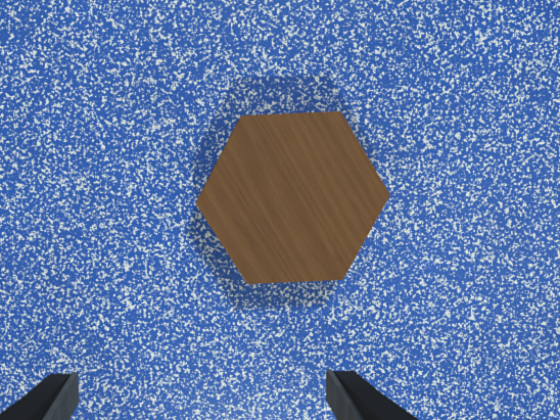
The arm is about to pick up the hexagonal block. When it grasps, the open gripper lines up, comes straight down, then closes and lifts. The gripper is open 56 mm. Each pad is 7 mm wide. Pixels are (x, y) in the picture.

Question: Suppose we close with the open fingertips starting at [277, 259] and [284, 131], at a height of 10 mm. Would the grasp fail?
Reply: Yes.
